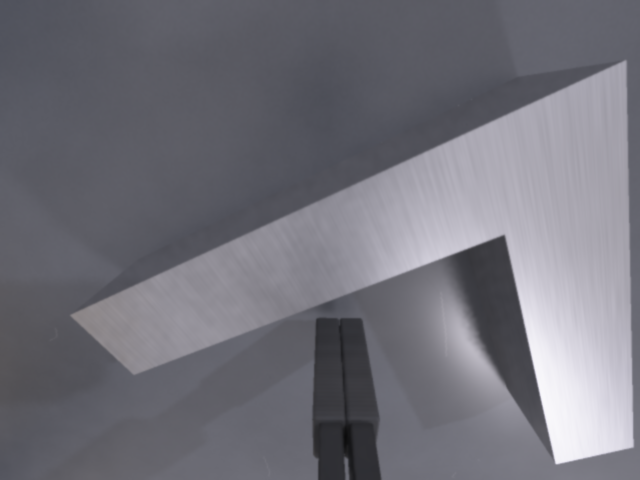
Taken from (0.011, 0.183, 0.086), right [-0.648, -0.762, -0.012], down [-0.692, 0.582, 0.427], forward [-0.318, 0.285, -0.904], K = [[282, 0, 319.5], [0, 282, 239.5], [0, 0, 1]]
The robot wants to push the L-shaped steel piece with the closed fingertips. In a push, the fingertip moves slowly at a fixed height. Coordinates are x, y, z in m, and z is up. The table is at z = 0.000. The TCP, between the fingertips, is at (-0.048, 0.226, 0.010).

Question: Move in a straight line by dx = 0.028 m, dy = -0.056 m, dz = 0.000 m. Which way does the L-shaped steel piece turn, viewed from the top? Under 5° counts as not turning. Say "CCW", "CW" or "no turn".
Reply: CW
